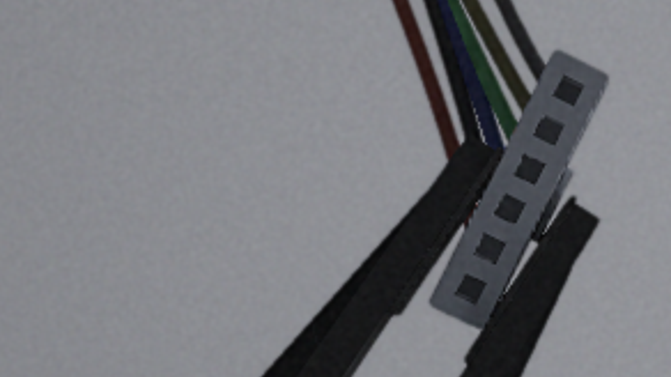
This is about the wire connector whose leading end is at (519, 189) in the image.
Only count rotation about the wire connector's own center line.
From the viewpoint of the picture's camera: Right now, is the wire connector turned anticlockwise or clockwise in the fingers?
Anticlockwise

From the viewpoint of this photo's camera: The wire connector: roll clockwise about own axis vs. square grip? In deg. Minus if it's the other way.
-7

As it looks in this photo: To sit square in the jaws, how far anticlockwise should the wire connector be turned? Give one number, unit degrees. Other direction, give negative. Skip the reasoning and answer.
-7
